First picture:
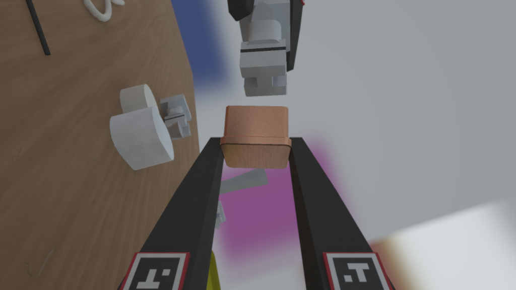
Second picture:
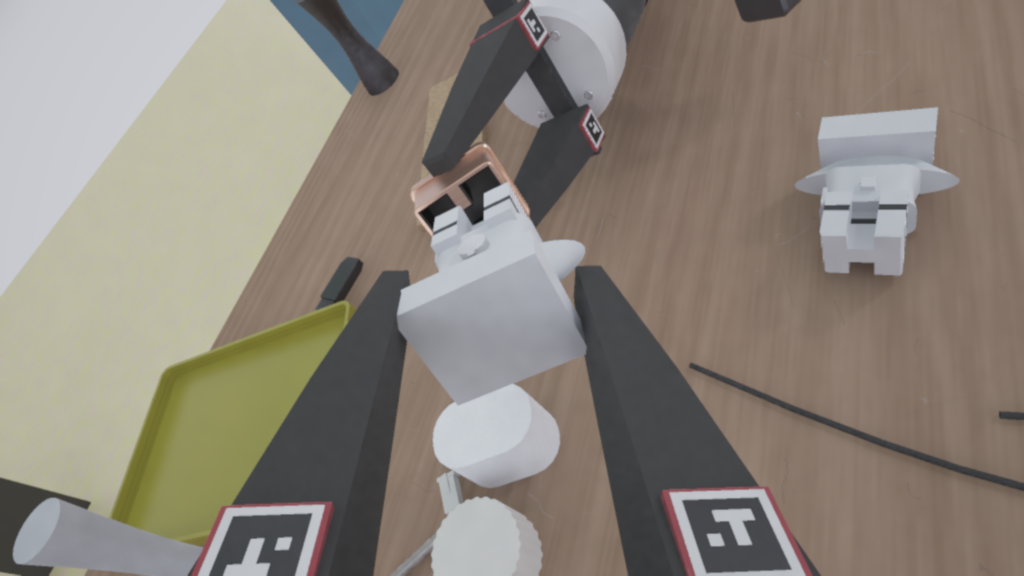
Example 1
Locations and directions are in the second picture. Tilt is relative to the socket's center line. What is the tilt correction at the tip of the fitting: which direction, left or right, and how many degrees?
Left, 7°
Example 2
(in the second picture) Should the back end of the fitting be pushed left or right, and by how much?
Right, 7°
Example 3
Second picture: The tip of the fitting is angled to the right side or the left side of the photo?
It is angled to the right side.
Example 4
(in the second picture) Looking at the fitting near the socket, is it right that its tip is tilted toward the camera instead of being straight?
Yes
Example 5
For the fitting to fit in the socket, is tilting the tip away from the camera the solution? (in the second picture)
Yes
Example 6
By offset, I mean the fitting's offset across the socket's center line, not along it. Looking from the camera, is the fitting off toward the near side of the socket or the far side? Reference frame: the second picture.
Near side
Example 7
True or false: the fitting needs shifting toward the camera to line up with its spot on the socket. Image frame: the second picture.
False
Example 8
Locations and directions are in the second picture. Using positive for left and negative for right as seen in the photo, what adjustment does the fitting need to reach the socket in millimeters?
+4 mm
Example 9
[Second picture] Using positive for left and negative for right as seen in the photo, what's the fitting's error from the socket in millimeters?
-4 mm
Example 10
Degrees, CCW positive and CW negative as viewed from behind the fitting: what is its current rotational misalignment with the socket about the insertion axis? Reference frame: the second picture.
-5°
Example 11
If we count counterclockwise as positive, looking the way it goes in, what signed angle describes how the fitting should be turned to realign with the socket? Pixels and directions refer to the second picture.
5°
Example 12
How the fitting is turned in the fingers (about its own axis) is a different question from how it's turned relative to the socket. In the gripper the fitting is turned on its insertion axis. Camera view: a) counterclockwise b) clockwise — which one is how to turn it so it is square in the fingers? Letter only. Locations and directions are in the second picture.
b
